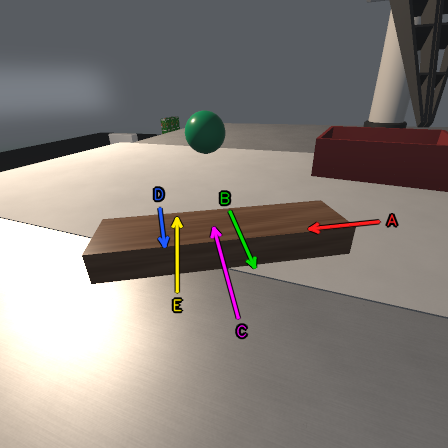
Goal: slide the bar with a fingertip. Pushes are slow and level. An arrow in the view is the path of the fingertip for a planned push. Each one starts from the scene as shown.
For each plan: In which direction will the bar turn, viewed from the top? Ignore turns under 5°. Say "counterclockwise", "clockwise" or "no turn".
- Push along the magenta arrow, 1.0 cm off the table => clockwise
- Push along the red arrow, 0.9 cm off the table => no turn
